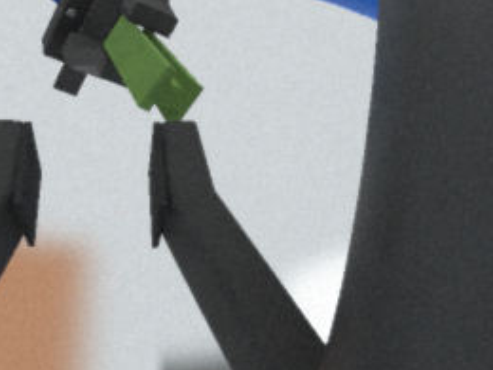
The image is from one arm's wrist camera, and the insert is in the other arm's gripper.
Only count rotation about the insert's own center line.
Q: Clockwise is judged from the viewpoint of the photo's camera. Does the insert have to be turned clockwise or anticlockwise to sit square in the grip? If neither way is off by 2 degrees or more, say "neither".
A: Anticlockwise
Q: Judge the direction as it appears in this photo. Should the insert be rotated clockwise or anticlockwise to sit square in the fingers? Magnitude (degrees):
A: Anticlockwise, 8 degrees
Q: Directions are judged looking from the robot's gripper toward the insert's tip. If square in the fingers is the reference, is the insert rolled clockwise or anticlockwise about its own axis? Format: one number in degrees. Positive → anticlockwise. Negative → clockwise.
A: 8
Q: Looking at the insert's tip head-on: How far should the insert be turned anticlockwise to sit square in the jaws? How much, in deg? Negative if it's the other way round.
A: 8
